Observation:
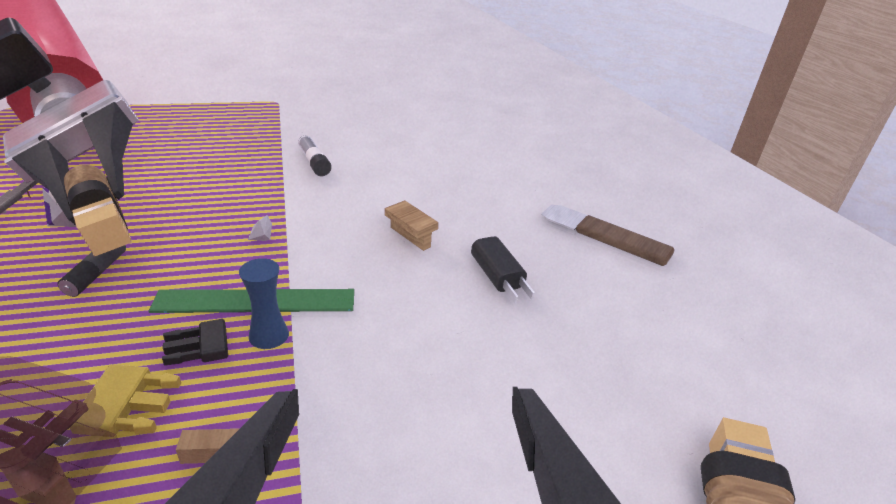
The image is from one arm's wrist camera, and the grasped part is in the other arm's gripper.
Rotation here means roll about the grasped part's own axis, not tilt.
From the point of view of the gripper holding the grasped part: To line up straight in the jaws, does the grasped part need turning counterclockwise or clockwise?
clockwise
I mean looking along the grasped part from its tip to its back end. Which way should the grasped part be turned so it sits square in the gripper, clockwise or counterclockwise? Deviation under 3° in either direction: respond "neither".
counterclockwise
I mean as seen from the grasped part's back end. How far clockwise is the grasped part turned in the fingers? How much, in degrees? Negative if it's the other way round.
-13
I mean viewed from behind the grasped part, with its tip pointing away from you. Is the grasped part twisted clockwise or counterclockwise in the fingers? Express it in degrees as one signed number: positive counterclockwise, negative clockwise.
13
